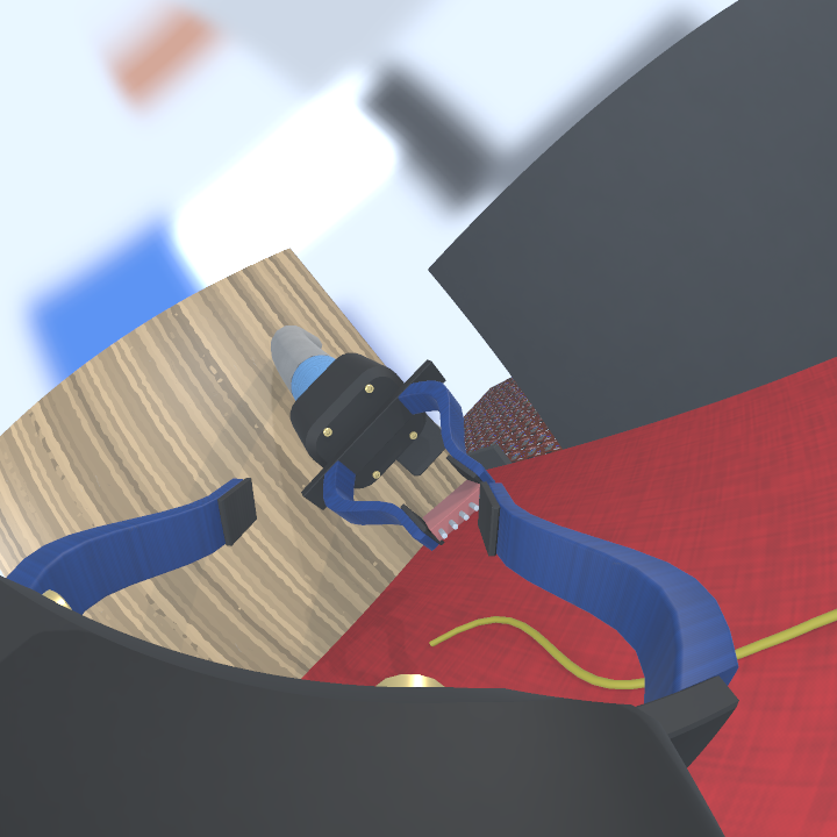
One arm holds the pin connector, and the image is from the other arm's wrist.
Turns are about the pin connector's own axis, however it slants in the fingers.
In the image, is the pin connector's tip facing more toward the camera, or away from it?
toward
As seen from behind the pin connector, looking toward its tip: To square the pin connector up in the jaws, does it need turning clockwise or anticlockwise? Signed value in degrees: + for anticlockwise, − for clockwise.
-7
